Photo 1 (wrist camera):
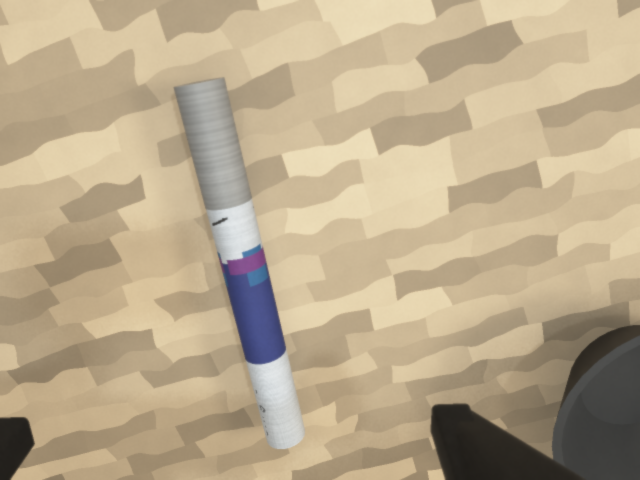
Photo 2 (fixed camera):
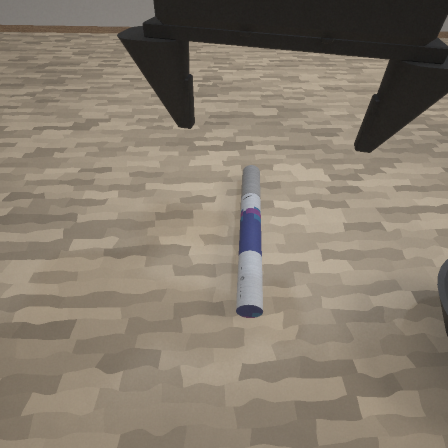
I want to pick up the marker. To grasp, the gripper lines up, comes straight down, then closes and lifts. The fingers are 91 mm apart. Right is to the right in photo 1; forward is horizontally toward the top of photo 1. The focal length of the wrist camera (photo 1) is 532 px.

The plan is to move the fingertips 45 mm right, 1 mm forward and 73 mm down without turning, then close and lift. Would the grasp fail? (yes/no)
yes

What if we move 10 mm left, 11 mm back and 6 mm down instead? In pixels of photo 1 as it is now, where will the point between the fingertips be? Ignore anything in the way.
[197, 446]

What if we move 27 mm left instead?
[115, 425]

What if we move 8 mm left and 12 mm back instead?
[202, 467]

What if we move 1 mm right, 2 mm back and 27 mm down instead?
[250, 365]

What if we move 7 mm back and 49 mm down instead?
[255, 339]

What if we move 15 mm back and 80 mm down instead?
[264, 314]
